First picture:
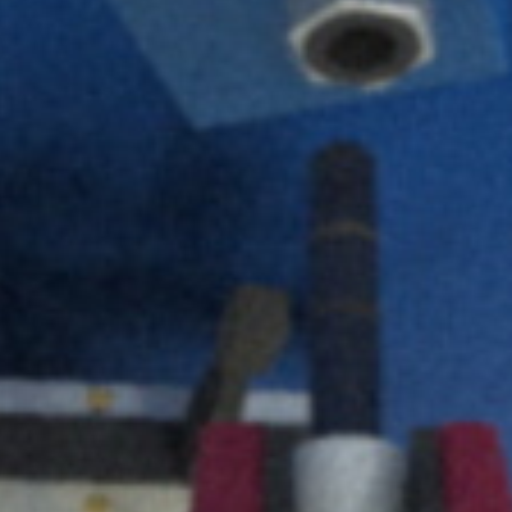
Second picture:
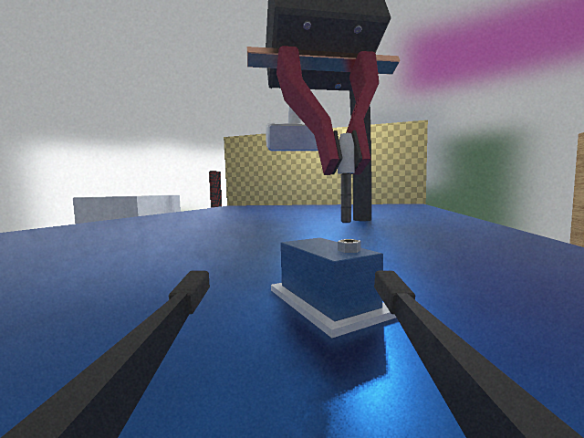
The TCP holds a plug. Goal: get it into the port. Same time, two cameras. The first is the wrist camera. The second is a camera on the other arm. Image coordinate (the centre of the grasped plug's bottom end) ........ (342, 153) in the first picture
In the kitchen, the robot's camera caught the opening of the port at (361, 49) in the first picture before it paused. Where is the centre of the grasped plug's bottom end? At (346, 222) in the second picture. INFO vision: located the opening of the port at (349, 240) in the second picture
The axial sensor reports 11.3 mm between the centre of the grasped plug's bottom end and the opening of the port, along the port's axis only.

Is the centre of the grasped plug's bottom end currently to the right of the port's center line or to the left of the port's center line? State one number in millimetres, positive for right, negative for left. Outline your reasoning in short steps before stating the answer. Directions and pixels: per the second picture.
Leading end at (346, 222), port at (349, 240)
Gap along the axis ≈ 11.3 mm
Pushed straight in, it lands at (346, 241)
Its miss has a component of 3.0 px left
Scale that way ≈ 1.66 px/mm
Offset = 3.0 / 1.66 = 1.8 mm
So: -1.8
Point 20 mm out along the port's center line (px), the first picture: (364, 237)
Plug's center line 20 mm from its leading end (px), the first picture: (345, 351)
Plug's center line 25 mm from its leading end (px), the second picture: (345, 181)
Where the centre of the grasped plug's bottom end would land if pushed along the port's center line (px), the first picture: (341, 49)
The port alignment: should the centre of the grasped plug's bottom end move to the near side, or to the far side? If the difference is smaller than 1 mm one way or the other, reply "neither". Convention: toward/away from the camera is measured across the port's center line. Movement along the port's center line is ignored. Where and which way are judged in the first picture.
neither
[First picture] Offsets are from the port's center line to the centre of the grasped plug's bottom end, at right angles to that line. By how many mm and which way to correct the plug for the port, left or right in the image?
1.9 mm right
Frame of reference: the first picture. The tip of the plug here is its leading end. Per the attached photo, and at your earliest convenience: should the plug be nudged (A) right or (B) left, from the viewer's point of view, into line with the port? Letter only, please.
A
